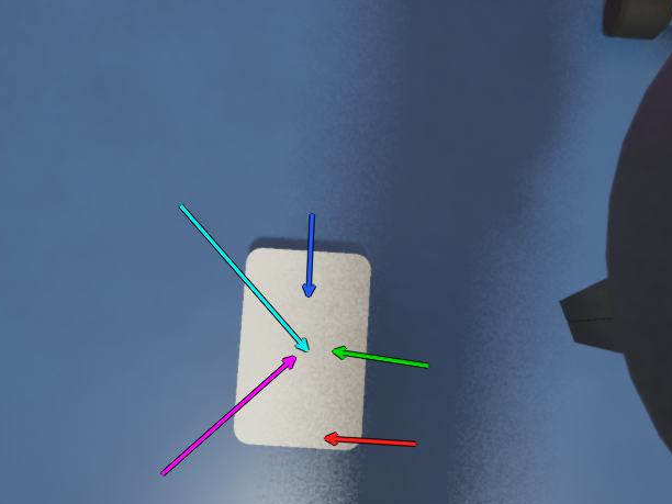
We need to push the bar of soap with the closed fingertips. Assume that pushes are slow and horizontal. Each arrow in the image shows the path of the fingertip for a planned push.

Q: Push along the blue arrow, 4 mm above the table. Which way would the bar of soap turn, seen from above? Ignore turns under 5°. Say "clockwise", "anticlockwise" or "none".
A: none
